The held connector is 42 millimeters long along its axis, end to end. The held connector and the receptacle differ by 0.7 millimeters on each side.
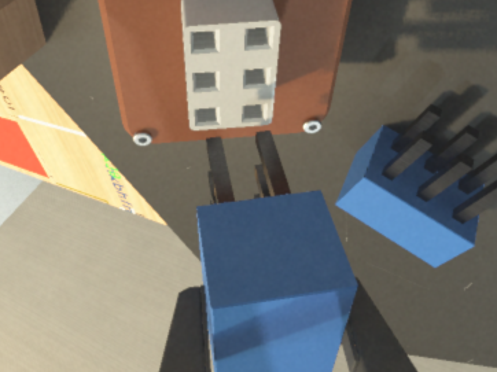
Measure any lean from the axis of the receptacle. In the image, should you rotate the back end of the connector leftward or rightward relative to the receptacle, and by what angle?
Leftward, 3°
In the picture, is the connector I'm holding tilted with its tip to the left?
Yes
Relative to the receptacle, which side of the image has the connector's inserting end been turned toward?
Left
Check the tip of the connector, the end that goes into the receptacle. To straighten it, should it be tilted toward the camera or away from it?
Toward the camera
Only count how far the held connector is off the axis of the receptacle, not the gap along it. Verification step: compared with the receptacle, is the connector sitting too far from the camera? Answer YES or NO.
YES
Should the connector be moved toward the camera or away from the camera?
toward the camera
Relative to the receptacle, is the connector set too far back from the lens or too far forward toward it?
Too far back from the lens, 23.9 mm.
